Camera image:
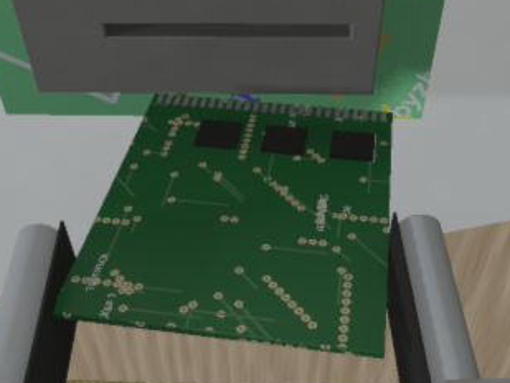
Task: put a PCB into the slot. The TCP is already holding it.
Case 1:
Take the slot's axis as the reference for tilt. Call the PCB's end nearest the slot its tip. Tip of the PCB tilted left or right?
Right
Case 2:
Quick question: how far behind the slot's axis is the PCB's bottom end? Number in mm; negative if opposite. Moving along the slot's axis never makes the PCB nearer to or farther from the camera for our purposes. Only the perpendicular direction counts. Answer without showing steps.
+11
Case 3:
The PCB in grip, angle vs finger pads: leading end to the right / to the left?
Right
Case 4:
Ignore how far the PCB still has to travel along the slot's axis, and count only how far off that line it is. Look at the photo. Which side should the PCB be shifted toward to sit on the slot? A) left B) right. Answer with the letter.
A
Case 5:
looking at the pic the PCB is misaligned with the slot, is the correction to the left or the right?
to the left
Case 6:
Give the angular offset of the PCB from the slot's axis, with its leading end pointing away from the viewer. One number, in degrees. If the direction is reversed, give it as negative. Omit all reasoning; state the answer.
+3
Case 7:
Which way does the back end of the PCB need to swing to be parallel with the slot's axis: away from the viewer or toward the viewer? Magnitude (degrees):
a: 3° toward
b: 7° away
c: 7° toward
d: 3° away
d
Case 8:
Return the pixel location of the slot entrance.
(227, 31)
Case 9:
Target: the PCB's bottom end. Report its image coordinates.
(271, 105)
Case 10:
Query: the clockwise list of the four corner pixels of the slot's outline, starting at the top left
(104, 24), (351, 25), (350, 38), (106, 37)
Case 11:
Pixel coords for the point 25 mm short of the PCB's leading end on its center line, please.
(253, 175)
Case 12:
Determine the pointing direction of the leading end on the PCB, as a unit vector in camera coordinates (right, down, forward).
[0.16, -0.68, 0.72]
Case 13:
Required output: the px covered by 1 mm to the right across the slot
4.5
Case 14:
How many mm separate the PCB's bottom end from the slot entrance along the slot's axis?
12 mm
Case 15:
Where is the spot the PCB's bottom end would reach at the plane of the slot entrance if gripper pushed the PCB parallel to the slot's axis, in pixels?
(272, 75)
